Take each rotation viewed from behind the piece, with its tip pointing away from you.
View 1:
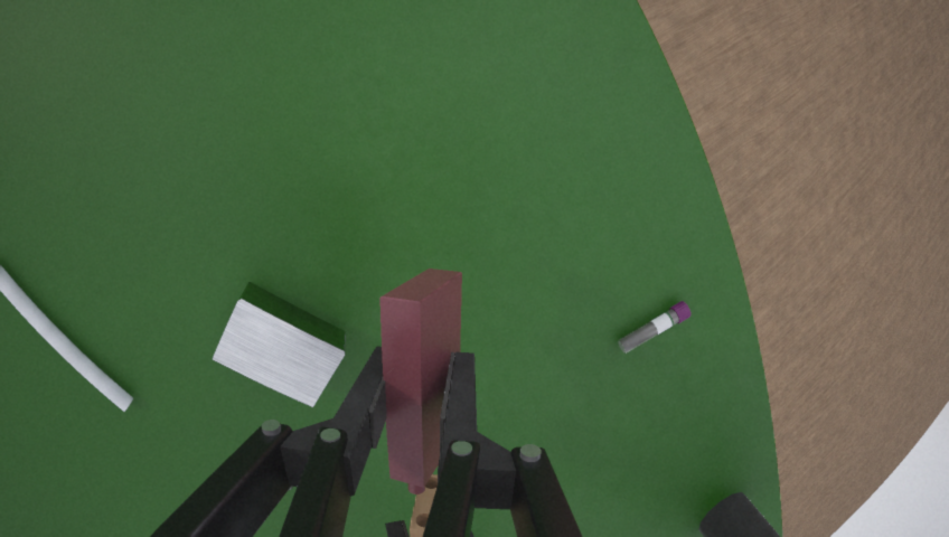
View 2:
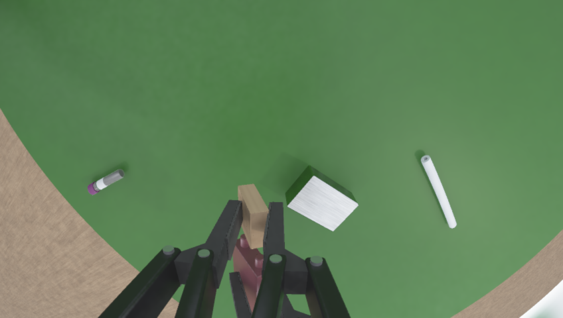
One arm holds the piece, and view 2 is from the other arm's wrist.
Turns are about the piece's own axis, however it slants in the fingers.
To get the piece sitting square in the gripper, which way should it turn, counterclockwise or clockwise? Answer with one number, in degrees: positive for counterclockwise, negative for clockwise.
15
